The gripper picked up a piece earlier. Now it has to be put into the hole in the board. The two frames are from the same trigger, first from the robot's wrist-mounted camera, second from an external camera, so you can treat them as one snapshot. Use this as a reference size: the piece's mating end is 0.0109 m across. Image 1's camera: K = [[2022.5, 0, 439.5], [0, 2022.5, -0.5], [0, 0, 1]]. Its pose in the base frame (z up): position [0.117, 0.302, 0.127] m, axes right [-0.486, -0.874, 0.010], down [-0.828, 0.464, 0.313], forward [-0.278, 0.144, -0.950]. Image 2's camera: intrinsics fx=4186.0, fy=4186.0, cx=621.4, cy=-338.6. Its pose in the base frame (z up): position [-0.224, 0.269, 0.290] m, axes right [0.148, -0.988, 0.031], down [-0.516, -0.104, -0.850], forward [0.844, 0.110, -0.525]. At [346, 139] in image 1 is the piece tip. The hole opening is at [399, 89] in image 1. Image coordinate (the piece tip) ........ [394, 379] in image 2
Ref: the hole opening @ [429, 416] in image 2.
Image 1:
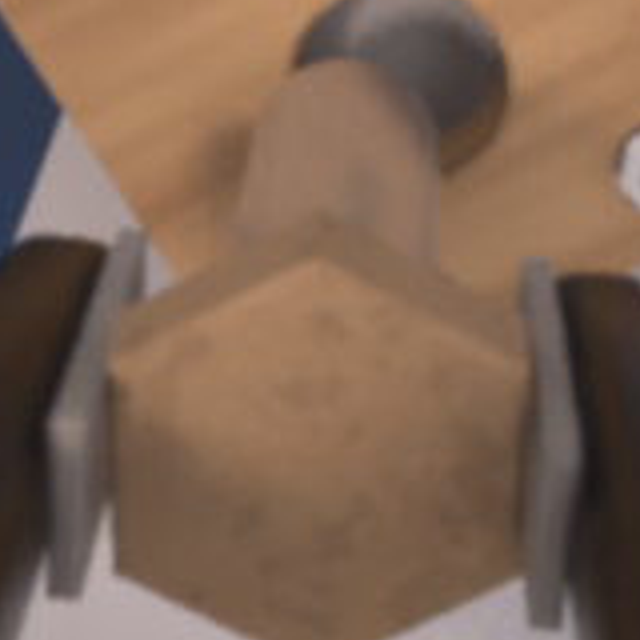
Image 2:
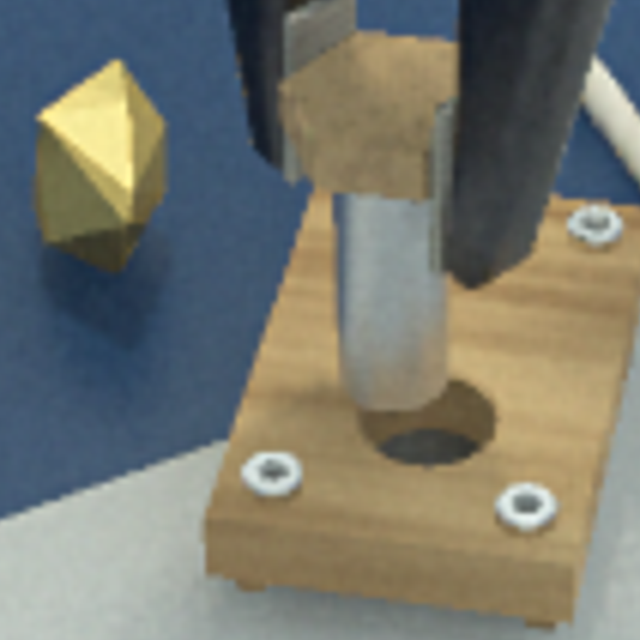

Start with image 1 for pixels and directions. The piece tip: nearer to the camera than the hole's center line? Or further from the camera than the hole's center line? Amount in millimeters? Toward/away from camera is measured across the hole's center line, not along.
2 mm further
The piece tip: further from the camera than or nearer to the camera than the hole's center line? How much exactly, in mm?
2 mm further
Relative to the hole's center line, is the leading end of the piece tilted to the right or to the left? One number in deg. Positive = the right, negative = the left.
0
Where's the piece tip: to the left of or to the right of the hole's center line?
left
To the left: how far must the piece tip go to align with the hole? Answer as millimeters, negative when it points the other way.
-3
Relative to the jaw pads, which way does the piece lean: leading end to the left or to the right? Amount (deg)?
0°
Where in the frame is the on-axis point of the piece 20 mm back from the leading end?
[332, 302]
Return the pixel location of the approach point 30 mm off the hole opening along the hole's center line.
[394, 318]
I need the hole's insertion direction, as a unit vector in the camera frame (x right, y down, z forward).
[-0.01, -0.31, 0.95]
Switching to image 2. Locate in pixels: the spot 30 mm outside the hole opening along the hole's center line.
[431, 175]
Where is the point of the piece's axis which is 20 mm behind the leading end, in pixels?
[390, 222]
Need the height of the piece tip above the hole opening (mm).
4
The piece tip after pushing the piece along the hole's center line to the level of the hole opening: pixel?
[394, 411]
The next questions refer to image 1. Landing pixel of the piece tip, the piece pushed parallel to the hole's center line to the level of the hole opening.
[348, 114]
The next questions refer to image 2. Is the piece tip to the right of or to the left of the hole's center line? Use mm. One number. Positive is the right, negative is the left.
-3
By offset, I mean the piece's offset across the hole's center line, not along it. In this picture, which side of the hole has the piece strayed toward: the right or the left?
It has strayed toward the left.
